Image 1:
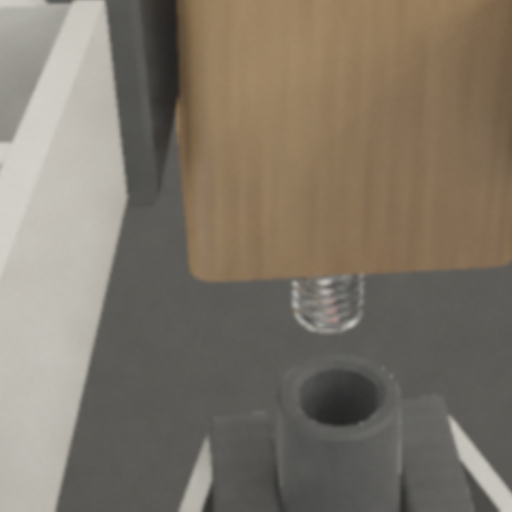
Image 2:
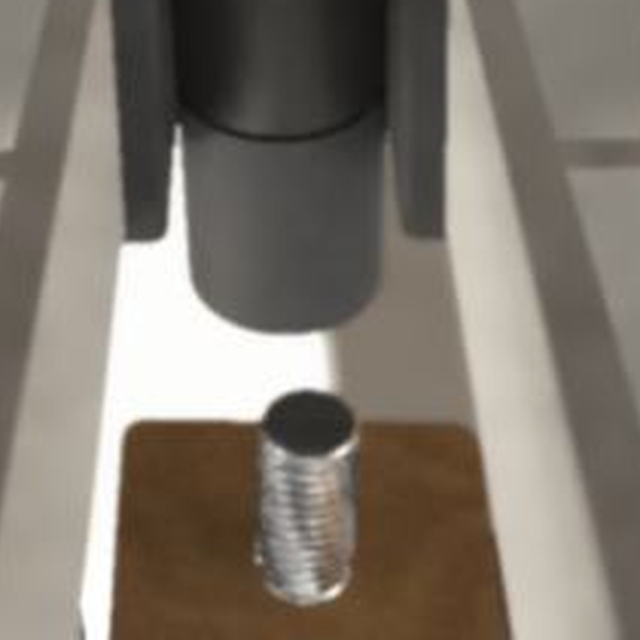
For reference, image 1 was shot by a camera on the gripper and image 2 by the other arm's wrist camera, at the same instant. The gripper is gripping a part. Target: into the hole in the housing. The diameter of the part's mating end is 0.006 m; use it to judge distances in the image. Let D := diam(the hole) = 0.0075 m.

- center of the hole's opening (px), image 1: (338, 392)
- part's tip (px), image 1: (327, 312)
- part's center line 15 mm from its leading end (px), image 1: (332, 161)
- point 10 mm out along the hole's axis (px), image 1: (337, 302)
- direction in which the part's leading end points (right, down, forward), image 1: [0.00, 0.91, 0.42]
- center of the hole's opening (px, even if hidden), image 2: (285, 270)
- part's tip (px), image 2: (309, 421)
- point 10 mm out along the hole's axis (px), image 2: (288, 394)
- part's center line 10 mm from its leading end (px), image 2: (305, 535)
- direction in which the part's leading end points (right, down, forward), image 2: [-0.01, -0.85, -0.53]
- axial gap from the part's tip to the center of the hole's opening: 10 mm
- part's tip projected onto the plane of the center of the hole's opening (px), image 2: (307, 292)
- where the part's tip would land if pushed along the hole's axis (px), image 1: (328, 407)

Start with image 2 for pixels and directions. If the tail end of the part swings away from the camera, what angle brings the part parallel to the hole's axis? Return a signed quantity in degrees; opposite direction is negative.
0

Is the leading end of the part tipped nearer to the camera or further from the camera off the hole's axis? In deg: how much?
0 deg

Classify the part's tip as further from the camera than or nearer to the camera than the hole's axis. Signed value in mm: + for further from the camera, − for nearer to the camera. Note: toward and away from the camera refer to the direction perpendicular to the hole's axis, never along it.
-2

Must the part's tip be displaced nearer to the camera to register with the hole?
no
